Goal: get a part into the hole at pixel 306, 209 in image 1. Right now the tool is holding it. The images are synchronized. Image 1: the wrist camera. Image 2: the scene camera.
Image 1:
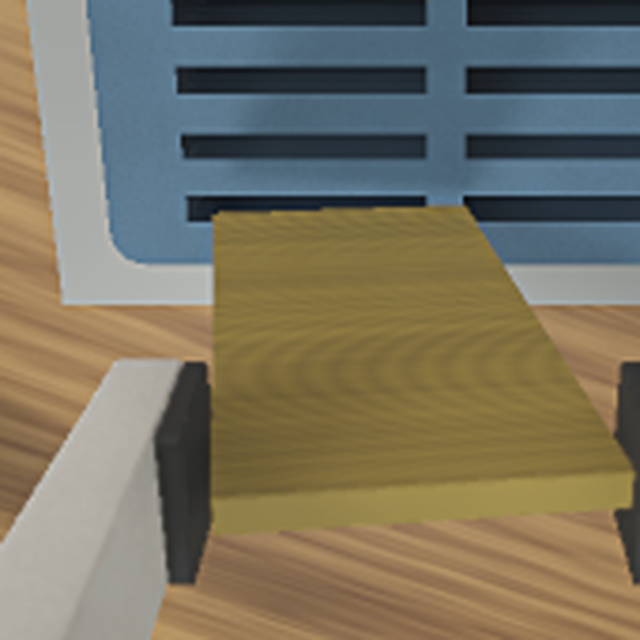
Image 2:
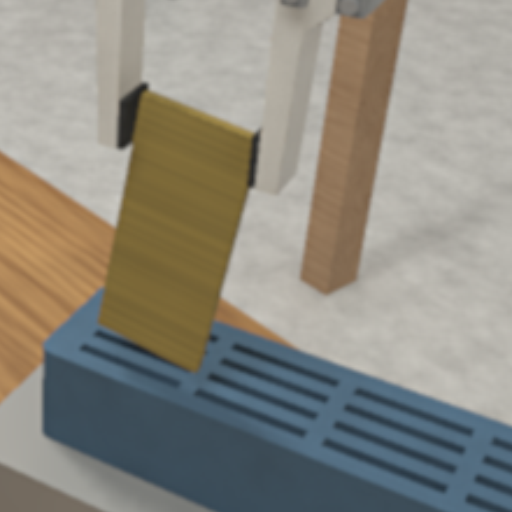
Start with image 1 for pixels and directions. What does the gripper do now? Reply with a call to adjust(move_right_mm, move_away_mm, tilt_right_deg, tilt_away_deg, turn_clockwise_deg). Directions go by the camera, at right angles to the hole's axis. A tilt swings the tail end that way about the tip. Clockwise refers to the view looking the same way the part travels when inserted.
adjust(-5.5, 2.4, -8, 1, 0)
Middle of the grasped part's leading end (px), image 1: [340, 221]
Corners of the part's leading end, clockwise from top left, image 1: [213, 213], [464, 204], [464, 228], [215, 238]
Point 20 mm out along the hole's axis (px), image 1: [296, 244]
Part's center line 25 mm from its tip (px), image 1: [356, 273]
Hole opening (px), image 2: [129, 365]
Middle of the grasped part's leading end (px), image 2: [147, 345]
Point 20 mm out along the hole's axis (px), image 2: [132, 317]
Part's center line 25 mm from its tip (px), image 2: [161, 288]
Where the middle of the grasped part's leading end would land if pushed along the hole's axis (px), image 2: [146, 370]
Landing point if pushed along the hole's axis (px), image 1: [344, 203]

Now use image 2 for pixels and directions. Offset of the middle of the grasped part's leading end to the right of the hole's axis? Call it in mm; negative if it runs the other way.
+5.7

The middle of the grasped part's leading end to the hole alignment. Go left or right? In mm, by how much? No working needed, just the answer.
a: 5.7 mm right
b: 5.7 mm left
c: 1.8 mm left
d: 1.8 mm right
b
